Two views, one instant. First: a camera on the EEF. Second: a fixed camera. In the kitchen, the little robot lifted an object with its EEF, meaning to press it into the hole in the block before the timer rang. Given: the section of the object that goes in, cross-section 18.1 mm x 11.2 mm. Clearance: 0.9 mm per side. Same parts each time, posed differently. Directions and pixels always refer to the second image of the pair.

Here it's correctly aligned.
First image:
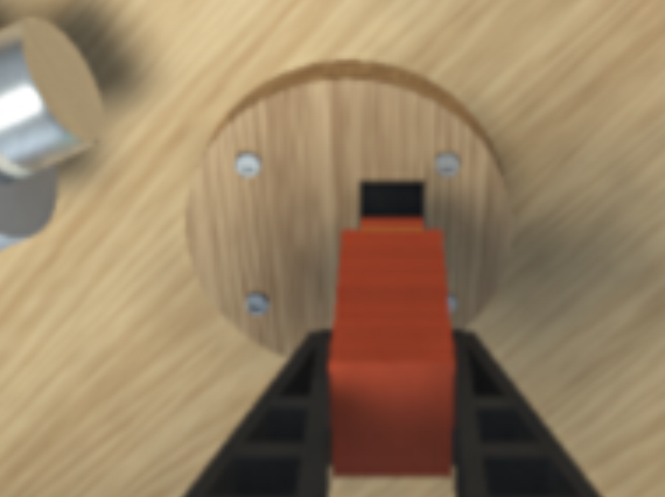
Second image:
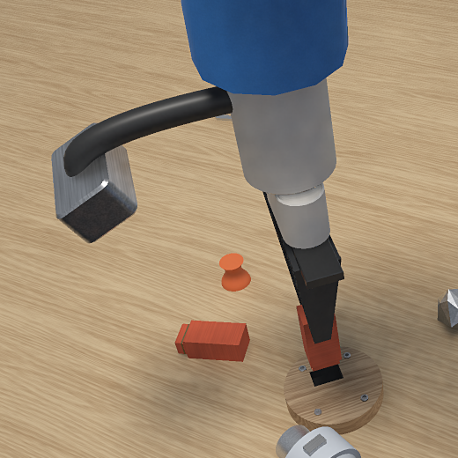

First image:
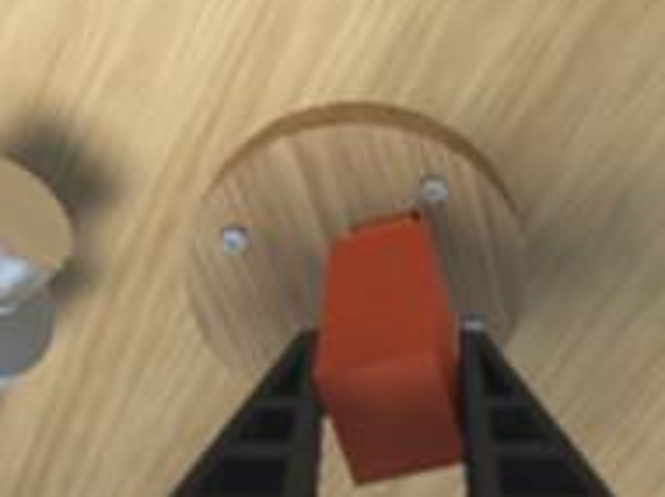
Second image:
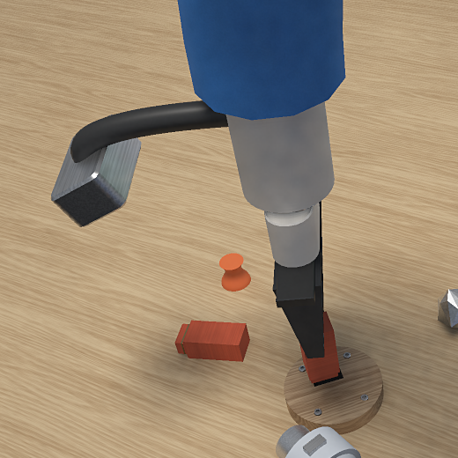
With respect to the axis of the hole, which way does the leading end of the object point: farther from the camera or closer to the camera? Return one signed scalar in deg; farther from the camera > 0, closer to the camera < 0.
0
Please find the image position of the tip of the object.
[322, 373]
